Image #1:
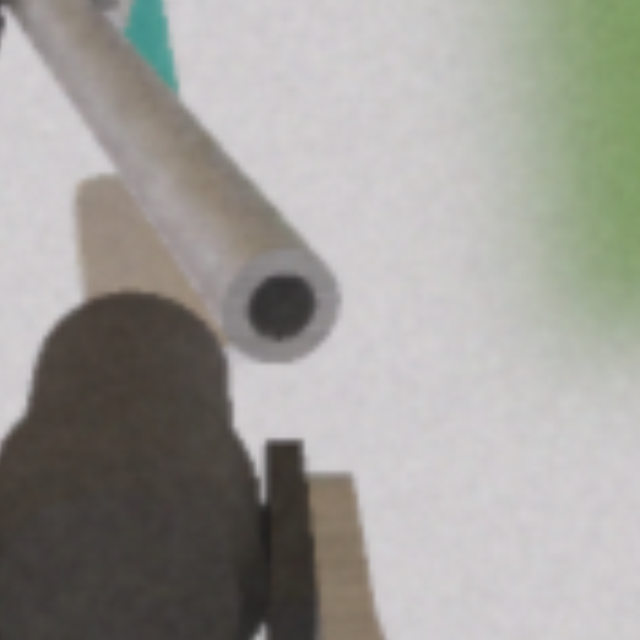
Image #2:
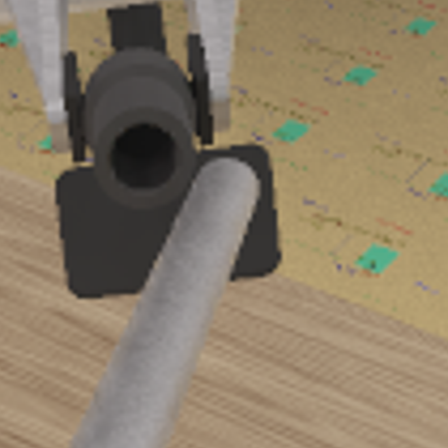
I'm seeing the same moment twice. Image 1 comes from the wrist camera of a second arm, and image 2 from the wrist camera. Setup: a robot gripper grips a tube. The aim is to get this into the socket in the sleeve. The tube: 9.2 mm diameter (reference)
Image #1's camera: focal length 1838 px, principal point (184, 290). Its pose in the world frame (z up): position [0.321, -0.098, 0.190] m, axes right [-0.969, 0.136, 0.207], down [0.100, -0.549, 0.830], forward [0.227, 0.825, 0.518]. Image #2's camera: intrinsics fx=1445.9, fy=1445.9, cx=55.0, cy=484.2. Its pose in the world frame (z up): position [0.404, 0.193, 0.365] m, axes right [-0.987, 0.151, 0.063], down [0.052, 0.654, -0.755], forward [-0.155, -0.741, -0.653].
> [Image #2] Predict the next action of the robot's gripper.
Tilt the tube's rear end 13° right, pivoting on its leading end. Shift the tube 10.6 mm left and 6.7 mm towards the camera. Then slide it straight in.
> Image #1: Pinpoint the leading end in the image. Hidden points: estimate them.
(281, 307)
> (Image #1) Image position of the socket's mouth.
(131, 384)
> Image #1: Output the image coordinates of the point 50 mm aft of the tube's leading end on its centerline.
(141, 125)
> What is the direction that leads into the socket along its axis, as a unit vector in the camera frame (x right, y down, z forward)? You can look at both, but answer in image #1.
[0.00, 0.34, -0.94]
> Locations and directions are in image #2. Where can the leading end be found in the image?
(226, 189)
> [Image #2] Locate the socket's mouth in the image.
(144, 158)
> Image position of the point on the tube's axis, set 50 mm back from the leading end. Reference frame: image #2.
(163, 340)
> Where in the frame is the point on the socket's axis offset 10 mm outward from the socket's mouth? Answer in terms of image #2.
(146, 179)
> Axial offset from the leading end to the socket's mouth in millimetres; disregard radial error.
1.2 mm
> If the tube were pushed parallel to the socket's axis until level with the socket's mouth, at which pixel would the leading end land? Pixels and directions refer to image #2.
(225, 186)
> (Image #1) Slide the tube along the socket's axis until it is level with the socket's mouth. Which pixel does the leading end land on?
(282, 313)
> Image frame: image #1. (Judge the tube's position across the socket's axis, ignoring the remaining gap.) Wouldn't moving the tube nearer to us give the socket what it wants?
No
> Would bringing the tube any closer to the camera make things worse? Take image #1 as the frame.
Yes
